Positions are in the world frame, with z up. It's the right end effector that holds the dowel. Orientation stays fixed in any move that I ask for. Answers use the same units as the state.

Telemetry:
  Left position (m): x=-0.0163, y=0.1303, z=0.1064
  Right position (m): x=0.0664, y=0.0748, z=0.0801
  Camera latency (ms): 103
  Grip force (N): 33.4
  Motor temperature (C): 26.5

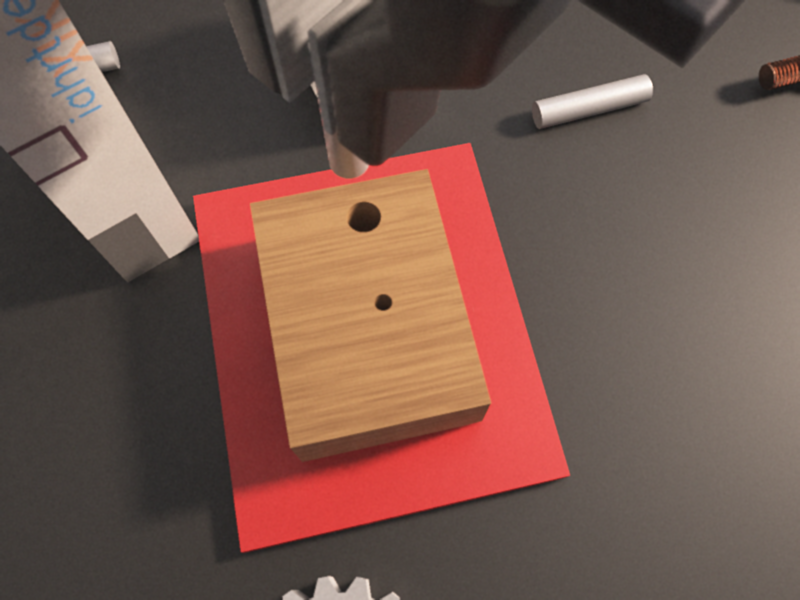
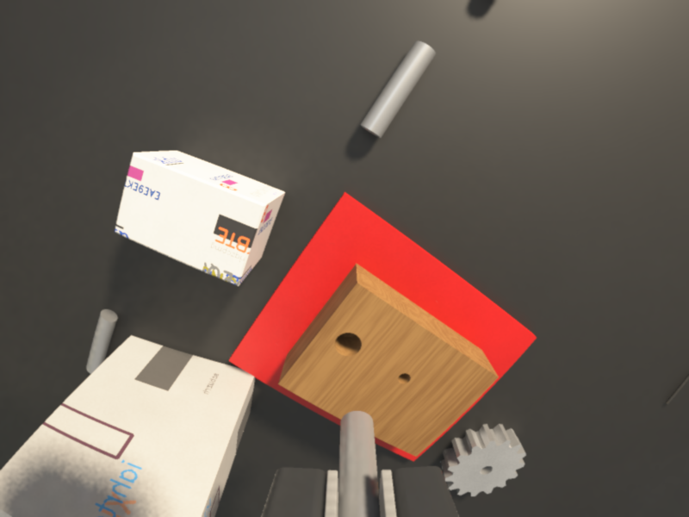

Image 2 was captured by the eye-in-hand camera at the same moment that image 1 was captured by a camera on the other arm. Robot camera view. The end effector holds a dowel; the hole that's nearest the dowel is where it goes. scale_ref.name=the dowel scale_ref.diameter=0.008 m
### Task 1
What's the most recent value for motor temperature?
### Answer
26.5 C

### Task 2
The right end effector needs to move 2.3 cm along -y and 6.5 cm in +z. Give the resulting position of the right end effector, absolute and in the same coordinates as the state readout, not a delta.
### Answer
x=0.0664, y=0.0518, z=0.1451

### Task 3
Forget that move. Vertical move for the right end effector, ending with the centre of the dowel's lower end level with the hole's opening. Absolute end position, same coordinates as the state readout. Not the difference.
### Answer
x=0.0664, y=0.0748, z=0.0473
